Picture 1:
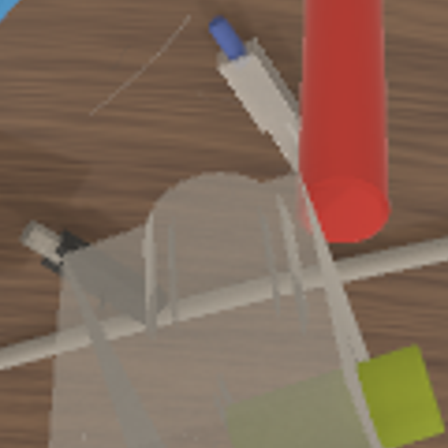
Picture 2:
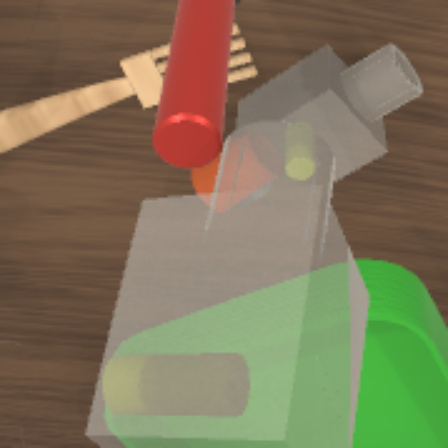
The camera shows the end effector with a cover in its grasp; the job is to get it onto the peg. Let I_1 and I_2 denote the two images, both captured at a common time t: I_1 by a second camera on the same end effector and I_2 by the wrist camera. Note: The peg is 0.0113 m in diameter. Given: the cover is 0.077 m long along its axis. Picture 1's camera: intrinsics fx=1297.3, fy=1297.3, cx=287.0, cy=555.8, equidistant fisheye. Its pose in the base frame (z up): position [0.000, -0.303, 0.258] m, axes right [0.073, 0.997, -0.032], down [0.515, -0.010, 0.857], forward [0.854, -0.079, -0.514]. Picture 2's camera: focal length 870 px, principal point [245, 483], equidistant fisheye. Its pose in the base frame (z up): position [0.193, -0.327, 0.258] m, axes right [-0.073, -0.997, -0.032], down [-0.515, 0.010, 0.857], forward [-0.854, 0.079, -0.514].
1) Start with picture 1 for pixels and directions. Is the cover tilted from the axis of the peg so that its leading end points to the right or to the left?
left

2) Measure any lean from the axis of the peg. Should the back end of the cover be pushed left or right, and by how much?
Left, 7°

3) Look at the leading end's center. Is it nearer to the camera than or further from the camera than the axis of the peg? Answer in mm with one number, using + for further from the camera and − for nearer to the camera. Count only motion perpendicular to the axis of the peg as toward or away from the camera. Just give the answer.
1.2

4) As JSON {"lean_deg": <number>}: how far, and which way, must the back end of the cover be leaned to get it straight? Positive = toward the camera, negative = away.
{"lean_deg": -15}

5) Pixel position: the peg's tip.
[342, 215]

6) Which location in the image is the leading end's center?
[218, 236]

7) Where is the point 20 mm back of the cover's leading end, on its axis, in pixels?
[228, 330]

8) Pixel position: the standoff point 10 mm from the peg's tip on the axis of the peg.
[342, 275]

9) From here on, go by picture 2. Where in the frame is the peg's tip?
[186, 144]

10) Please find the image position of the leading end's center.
[279, 156]

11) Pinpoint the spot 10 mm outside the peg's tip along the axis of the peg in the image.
[181, 183]

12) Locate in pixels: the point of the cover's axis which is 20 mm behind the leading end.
[260, 262]

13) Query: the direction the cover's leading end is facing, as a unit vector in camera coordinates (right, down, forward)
[0.16, -0.95, 0.28]

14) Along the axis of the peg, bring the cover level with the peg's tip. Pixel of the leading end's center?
[279, 143]

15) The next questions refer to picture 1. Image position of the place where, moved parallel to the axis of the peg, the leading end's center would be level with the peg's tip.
[220, 216]
